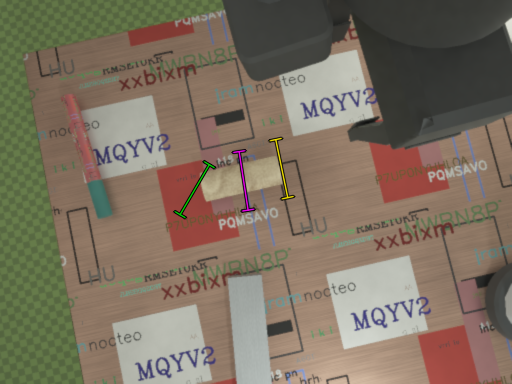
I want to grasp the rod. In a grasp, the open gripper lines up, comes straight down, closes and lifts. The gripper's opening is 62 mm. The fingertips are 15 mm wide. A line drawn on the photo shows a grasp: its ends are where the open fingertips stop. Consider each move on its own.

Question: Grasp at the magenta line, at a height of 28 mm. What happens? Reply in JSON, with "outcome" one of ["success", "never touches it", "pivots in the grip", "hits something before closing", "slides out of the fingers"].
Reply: {"outcome": "slides out of the fingers"}

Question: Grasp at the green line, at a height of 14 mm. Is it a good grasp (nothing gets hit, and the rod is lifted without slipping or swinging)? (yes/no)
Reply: no
